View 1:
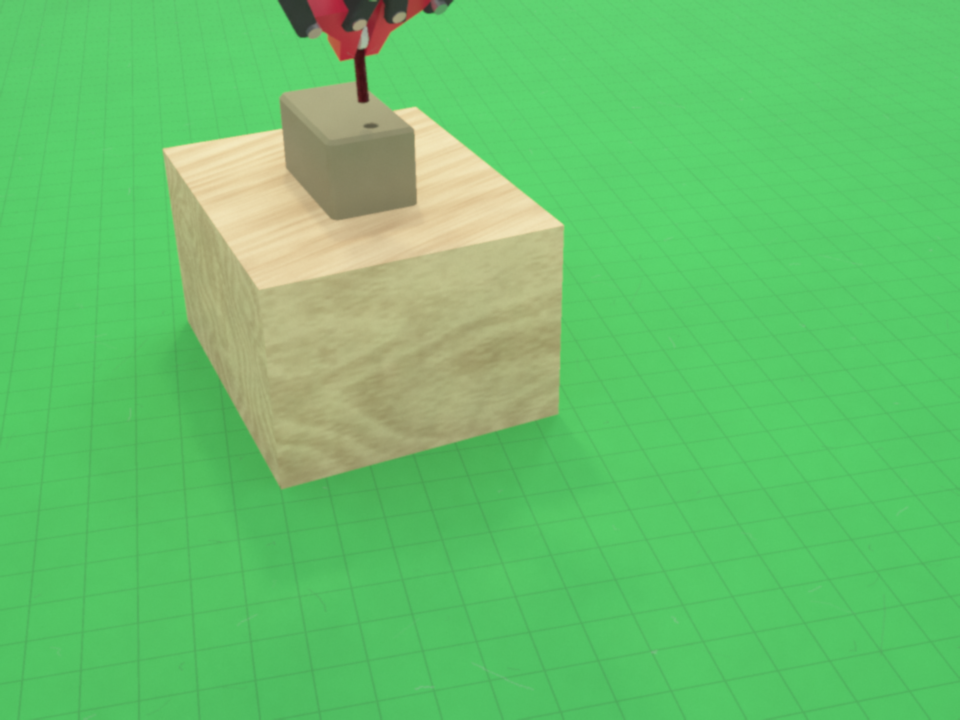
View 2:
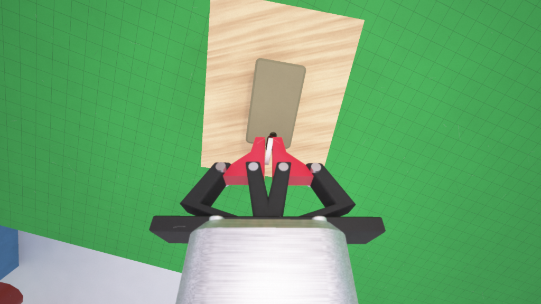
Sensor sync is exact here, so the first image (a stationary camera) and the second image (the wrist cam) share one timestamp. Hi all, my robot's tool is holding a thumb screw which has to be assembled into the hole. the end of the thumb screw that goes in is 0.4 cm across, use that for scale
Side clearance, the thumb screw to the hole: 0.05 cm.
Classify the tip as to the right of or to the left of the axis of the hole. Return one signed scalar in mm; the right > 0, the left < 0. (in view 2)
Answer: -2

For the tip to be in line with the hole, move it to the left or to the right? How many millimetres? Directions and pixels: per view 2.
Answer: Right, 2 mm

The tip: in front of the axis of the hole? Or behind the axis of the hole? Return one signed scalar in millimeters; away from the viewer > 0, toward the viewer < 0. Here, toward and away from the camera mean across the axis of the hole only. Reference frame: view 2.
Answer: -1

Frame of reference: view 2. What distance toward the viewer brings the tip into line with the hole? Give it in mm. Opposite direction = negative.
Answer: -1

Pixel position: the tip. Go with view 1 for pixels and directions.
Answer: (363, 101)

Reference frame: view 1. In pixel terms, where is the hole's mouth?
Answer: (370, 125)

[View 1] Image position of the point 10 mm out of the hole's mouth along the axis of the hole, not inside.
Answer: (369, 96)

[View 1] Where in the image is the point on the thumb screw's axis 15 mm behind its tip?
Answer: (359, 56)

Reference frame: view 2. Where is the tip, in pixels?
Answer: (270, 138)

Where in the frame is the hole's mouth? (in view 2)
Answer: (273, 135)

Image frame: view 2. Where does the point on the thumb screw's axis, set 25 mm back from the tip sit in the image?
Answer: (268, 152)

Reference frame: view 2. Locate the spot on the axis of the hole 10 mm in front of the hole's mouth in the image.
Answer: (273, 140)

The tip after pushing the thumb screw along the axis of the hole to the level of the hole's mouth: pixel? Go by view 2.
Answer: (270, 134)

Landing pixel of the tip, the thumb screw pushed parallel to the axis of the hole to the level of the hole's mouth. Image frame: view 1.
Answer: (364, 126)

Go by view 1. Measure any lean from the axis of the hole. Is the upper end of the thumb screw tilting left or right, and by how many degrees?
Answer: Left, 2 degrees
